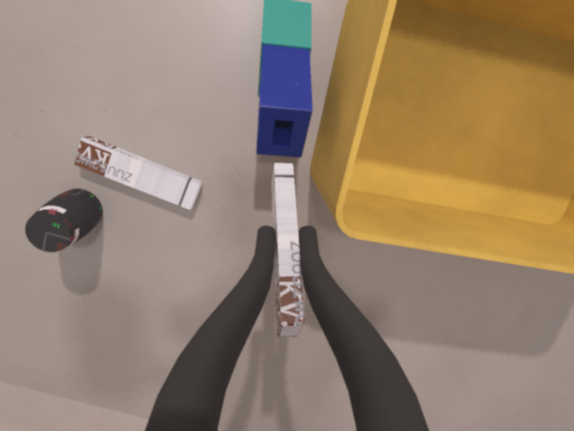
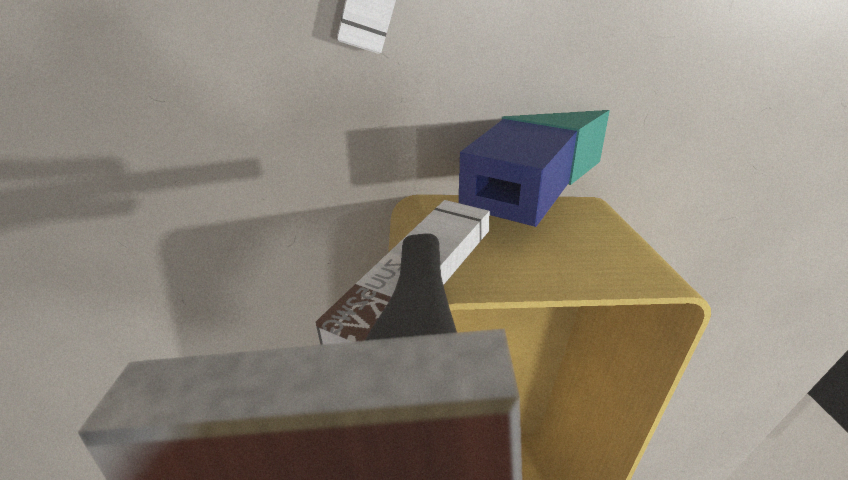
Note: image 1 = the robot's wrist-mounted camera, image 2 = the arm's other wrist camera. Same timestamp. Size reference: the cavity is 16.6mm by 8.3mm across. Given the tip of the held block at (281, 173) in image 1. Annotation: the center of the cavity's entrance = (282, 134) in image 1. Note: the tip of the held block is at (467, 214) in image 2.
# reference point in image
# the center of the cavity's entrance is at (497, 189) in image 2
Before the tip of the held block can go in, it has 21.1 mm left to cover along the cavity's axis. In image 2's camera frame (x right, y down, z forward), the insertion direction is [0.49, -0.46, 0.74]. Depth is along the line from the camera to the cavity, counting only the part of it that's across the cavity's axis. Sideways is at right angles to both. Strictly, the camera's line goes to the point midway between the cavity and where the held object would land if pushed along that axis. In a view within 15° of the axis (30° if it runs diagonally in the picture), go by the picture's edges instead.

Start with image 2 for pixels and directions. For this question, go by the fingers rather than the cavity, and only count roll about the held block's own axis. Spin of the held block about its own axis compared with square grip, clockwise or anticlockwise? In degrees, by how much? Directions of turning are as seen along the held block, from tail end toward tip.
clockwise, 6.2°

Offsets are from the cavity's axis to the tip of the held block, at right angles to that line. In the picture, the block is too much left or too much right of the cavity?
Too much left
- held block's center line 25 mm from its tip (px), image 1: (284, 225)
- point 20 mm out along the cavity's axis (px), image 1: (282, 169)
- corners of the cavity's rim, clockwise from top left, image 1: (274, 119), (294, 121), (289, 147), (271, 146)
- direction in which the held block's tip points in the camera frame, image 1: [-0.05, -0.86, 0.51]
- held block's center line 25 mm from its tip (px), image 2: (428, 255)
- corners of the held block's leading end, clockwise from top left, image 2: (447, 201), (488, 211), (487, 227), (447, 217)
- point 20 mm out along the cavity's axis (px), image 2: (473, 214)
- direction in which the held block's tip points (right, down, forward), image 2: [0.50, -0.50, 0.70]
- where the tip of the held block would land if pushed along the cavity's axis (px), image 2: (493, 188)
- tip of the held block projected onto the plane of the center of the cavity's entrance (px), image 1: (281, 136)
